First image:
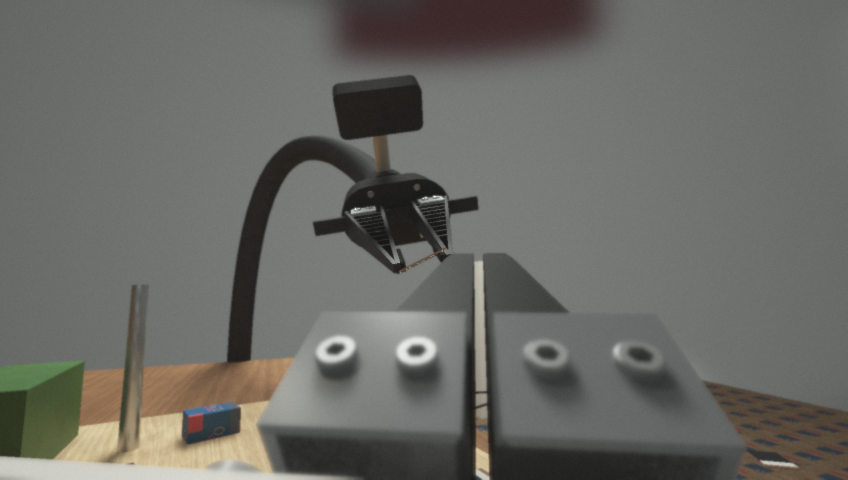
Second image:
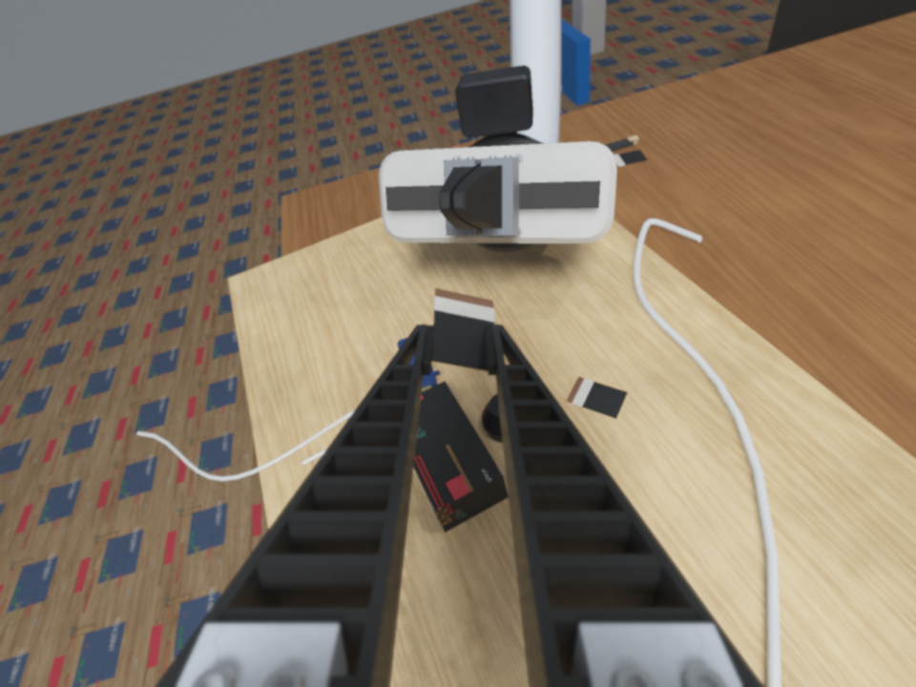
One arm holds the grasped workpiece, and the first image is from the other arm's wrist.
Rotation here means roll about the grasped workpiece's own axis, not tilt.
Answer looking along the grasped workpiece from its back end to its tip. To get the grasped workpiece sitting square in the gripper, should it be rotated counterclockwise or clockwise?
Counterclockwise

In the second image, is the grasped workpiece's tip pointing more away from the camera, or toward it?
Away
